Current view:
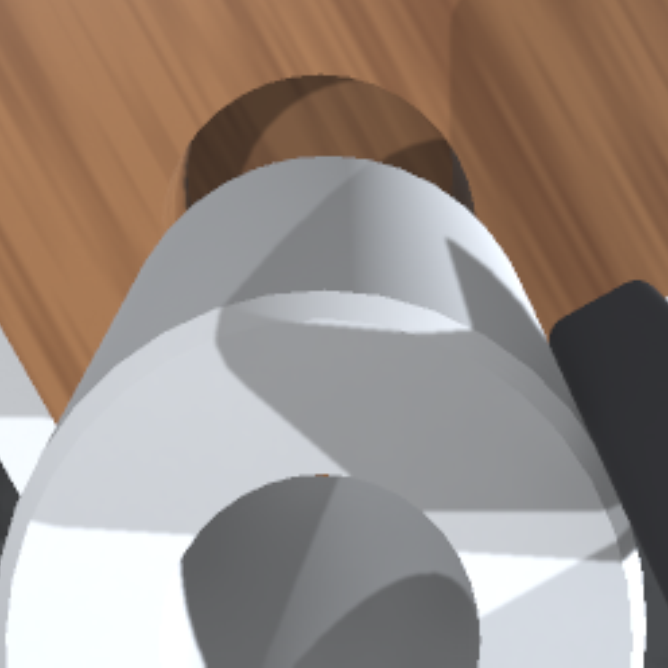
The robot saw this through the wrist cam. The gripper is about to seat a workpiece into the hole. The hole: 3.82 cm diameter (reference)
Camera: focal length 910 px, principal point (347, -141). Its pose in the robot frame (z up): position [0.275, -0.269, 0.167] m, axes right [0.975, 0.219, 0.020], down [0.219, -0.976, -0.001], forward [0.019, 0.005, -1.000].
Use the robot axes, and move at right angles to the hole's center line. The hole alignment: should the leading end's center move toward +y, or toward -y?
-y

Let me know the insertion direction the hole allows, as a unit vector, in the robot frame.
[0.00, 0.00, -1.00]

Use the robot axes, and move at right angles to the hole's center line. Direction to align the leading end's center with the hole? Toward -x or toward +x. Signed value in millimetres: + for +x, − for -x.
-0.9

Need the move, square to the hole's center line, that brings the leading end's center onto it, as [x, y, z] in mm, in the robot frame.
[-0.9, -0.8, 0.0]

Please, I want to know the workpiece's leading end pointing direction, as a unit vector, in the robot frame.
[0.02, -0.04, -1.00]

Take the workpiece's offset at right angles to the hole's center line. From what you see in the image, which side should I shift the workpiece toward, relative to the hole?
The left

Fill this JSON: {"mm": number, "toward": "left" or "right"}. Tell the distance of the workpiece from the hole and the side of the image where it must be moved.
{"mm": 1.1, "toward": "left"}

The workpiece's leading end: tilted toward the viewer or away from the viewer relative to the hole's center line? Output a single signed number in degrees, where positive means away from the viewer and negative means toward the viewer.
3

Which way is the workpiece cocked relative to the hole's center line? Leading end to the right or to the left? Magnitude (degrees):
right, 1 degree
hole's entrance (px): (319, 232)
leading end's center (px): (327, 371)
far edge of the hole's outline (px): (316, 389)
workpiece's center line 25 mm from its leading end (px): (321, 587)
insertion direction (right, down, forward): [-0.02, 0.00, 1.00]
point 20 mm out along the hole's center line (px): (316, 314)
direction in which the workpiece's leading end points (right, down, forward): [-0.01, 0.04, 1.00]
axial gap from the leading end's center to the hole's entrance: 31.0 mm
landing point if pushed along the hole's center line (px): (327, 227)
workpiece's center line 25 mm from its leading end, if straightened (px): (326, 606)
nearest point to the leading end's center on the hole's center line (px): (315, 377)
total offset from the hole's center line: 1.2 mm
